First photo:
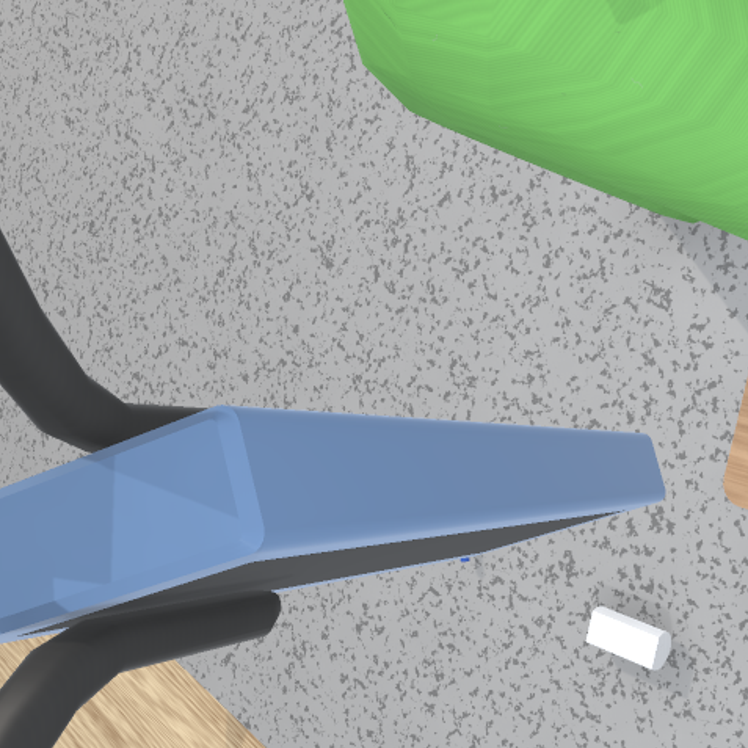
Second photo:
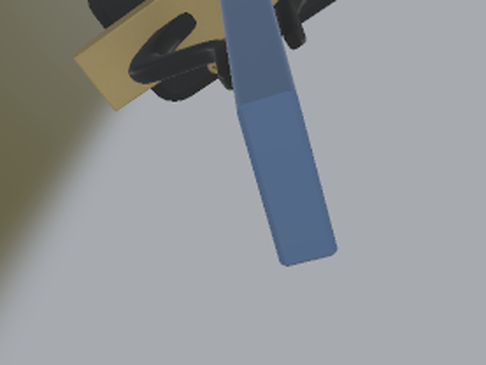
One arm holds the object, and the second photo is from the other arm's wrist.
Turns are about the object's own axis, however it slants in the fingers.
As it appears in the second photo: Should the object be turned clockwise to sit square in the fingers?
no
